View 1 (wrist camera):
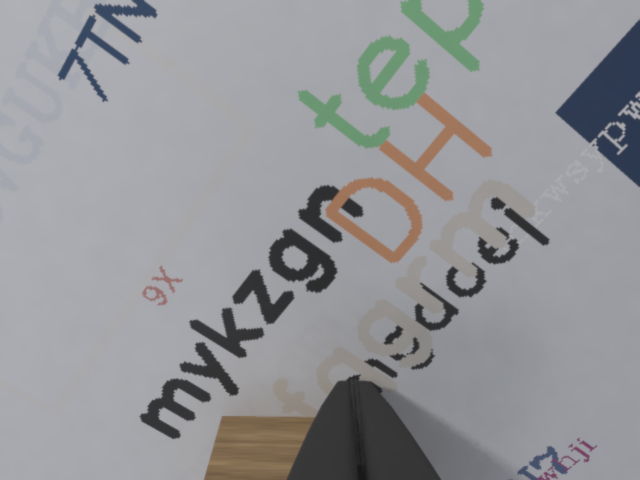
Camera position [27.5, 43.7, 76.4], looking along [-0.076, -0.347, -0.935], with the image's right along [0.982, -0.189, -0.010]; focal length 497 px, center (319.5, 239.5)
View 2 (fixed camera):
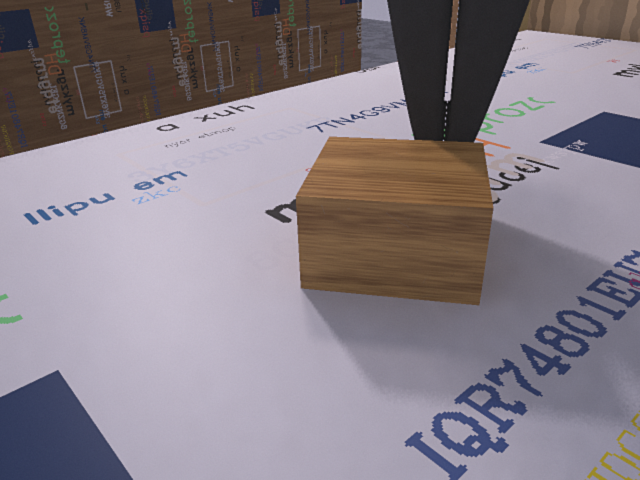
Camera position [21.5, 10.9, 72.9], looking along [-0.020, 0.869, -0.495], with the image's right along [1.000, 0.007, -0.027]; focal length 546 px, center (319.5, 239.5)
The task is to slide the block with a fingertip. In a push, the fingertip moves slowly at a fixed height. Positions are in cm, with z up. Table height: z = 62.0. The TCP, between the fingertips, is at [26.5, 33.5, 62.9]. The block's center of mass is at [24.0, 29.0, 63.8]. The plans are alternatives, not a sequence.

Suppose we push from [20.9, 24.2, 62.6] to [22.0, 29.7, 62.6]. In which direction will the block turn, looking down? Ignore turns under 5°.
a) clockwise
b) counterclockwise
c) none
a

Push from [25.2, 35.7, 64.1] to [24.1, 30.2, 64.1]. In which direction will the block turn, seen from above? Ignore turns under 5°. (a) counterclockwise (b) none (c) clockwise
b

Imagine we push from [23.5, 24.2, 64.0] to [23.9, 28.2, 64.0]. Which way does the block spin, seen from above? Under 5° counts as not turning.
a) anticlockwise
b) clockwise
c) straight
c

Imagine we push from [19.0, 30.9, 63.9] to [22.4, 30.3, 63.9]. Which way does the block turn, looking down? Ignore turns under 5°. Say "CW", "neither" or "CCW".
CW

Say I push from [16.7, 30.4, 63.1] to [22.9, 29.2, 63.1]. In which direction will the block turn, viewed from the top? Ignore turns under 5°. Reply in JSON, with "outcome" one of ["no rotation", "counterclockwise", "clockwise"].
{"outcome": "no rotation"}

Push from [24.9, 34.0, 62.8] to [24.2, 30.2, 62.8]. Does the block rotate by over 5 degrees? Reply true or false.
false

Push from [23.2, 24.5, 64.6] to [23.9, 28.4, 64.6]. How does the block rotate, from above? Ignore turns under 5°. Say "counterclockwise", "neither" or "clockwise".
neither

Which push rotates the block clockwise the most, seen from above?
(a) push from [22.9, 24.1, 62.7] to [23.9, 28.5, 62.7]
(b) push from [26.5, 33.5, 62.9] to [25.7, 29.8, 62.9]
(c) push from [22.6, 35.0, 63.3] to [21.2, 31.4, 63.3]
(b)

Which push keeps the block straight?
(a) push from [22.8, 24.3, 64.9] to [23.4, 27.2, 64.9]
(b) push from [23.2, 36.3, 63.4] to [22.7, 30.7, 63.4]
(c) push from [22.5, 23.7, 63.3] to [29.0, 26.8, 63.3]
(a)
